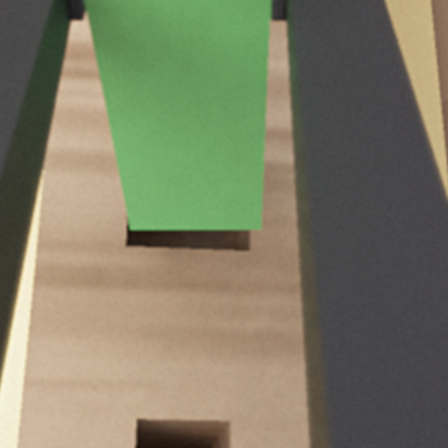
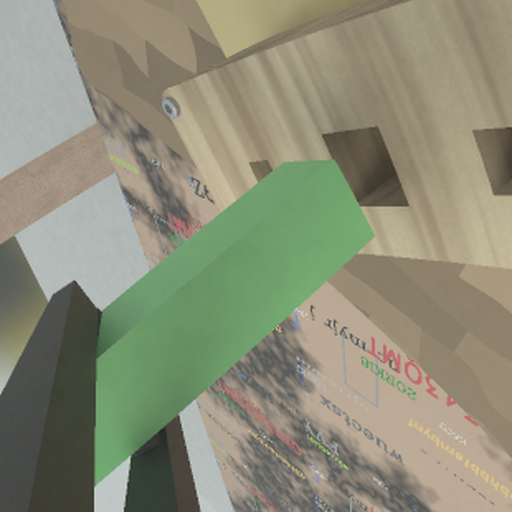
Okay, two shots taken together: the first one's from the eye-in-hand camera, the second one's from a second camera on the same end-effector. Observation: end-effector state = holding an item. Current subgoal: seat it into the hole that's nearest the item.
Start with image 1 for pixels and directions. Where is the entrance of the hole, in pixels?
x=189, y=187
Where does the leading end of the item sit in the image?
x=197, y=168
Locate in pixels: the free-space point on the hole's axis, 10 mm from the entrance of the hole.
x=195, y=165
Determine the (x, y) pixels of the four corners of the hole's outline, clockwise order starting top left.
x=132, y=127, x=249, y=132, x=250, y=251, x=125, y=246
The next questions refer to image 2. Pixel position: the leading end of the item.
x=328, y=197
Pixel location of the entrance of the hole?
x=364, y=168
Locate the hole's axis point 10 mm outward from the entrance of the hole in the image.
x=334, y=190
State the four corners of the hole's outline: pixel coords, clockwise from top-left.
x=321, y=134, x=378, y=126, x=409, y=206, x=352, y=206
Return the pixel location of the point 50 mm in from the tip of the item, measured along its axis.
x=141, y=357
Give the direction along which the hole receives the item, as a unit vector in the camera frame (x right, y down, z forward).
[0.79, -0.57, 0.25]
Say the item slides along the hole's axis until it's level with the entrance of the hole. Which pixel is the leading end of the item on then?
x=369, y=168
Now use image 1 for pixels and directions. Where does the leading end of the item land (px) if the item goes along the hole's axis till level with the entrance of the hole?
x=189, y=198
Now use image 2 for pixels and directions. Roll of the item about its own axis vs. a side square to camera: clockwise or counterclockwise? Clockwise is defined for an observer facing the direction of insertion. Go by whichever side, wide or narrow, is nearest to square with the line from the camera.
Clockwise
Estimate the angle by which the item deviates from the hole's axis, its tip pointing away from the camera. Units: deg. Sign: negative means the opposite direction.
-6
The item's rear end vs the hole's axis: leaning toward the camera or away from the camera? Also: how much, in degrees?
Away, 6°
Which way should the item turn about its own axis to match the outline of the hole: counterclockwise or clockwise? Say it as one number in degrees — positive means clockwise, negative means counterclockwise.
0
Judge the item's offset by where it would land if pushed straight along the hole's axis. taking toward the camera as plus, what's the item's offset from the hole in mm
+2 mm
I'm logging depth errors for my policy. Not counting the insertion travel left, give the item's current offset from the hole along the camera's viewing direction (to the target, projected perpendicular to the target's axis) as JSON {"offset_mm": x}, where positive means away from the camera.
{"offset_mm": -2}
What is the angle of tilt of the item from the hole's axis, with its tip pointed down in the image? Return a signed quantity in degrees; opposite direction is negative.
-5
